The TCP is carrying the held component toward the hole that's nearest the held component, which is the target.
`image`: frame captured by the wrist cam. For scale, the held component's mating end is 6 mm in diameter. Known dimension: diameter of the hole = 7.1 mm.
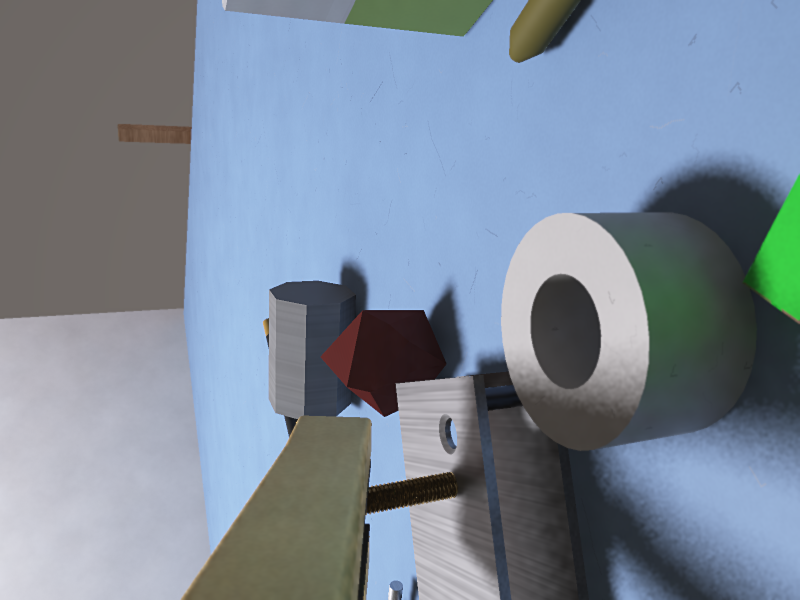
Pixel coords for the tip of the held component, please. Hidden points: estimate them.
(452, 484)
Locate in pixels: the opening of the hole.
(447, 434)
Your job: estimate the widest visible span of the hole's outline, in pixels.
31
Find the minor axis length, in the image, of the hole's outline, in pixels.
13
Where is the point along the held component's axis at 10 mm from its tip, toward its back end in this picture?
(412, 492)
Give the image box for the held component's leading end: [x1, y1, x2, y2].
[447, 471, 458, 497]
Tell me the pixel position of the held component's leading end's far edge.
(447, 484)
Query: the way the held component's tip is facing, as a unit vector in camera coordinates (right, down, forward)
[0.93, -0.07, 0.36]
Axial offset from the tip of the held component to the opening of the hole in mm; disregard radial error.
0.2 mm
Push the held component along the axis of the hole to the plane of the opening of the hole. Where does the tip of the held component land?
(453, 484)
